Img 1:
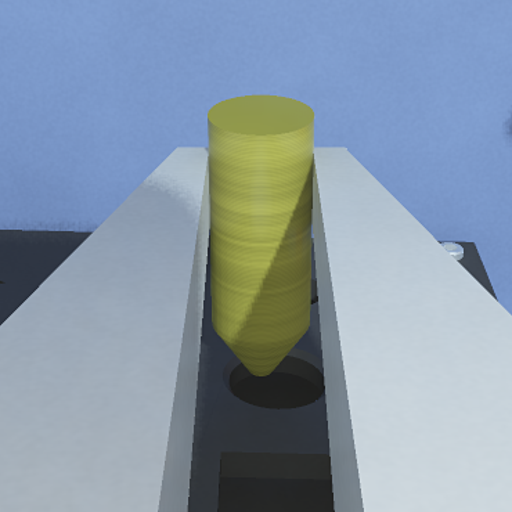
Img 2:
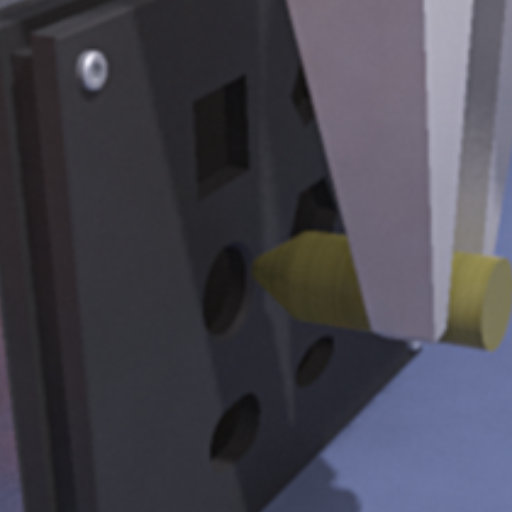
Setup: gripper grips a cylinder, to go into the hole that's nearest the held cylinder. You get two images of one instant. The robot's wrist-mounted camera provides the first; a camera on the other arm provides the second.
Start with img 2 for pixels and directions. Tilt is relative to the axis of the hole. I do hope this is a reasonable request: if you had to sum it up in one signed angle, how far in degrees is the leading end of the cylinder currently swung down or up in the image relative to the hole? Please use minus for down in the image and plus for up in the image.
-2°
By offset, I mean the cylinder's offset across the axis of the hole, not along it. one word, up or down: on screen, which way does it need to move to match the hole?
down
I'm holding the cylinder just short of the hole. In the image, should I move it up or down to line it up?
down
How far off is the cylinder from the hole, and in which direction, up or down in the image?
4.3 mm up
